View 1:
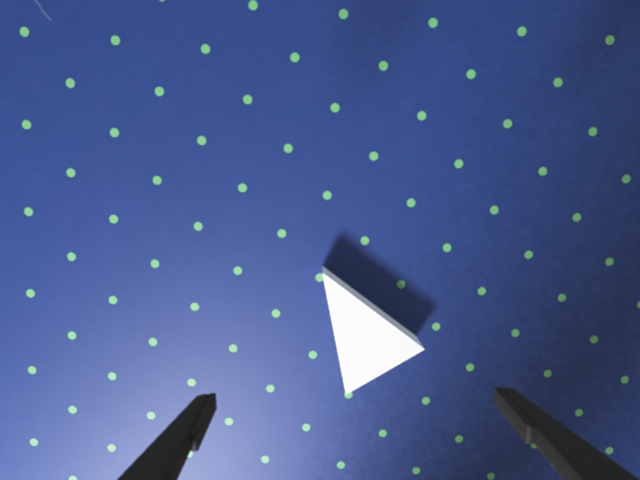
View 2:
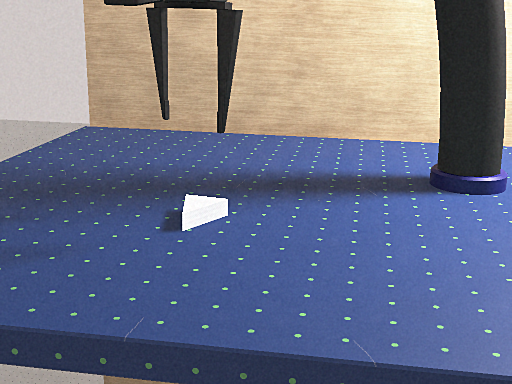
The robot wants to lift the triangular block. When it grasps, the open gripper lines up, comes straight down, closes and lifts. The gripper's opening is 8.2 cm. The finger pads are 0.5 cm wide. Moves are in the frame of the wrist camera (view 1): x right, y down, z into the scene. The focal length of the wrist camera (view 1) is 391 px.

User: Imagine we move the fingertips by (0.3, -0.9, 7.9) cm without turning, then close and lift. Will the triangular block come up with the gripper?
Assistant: No.

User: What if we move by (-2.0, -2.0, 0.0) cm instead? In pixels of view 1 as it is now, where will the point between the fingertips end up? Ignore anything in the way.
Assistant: (287, 331)

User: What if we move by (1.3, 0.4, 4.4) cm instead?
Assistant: (377, 364)

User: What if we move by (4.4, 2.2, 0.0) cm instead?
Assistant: (505, 470)

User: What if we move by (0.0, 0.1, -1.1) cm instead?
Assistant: (359, 418)
